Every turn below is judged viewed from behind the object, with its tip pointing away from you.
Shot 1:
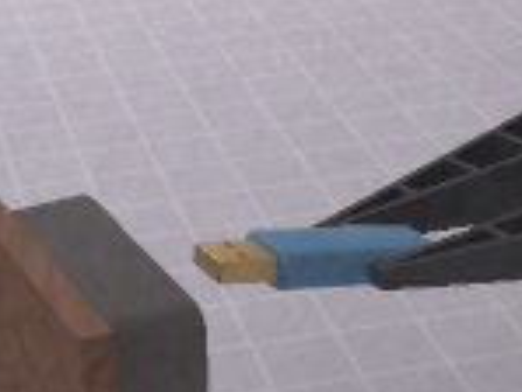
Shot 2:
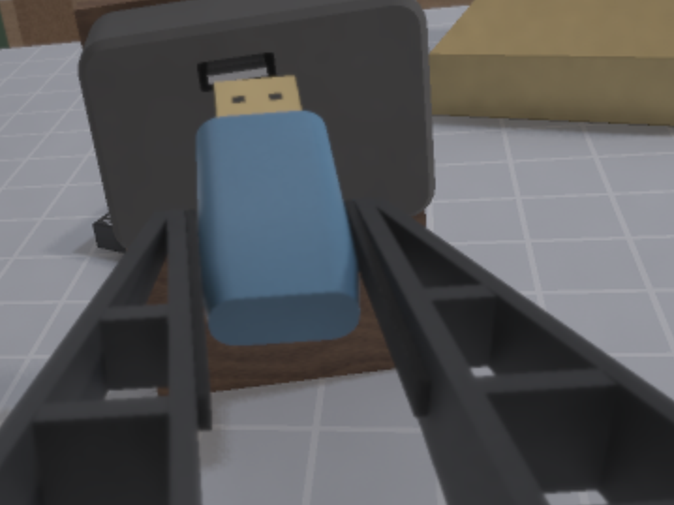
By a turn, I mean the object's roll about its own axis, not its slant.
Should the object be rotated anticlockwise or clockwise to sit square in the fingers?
Clockwise

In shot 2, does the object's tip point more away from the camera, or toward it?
Away

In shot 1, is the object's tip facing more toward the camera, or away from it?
Toward
